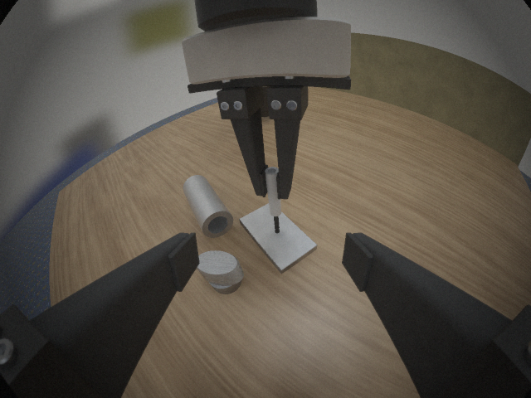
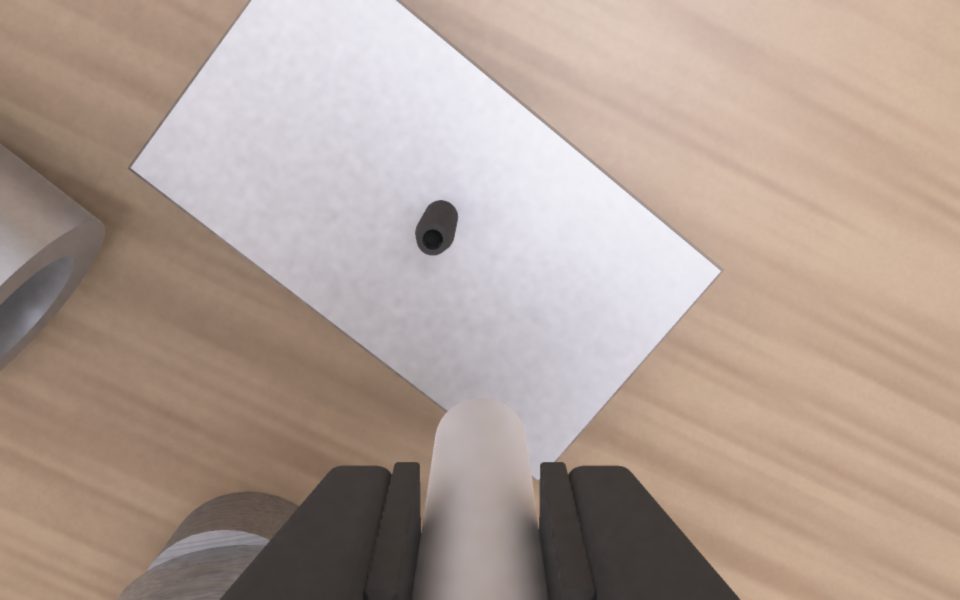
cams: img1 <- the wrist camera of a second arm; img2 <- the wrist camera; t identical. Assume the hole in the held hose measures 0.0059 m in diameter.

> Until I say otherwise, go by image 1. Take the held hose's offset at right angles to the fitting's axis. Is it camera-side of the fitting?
Yes.
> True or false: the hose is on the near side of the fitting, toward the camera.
True
